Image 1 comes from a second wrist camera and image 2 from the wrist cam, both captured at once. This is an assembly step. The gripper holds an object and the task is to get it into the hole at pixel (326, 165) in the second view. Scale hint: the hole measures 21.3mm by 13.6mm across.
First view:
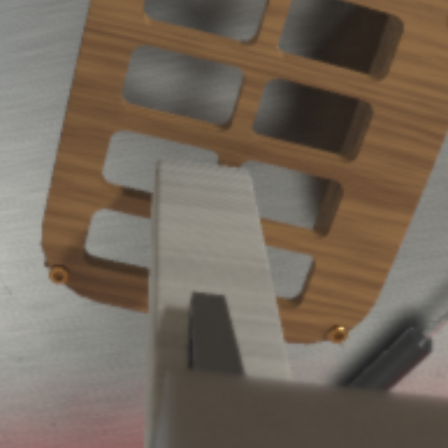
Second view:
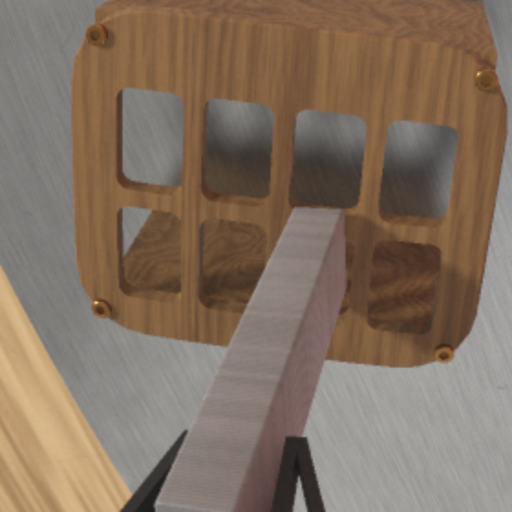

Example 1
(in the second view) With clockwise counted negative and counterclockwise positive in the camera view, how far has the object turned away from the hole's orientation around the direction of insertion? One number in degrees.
+6°
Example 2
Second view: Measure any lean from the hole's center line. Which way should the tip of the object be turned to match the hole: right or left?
Left
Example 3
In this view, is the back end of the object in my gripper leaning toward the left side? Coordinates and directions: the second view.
Yes
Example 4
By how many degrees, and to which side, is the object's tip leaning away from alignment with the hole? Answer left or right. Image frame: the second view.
4 degrees, right
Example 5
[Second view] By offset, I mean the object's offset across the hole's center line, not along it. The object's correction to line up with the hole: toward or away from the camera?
Toward
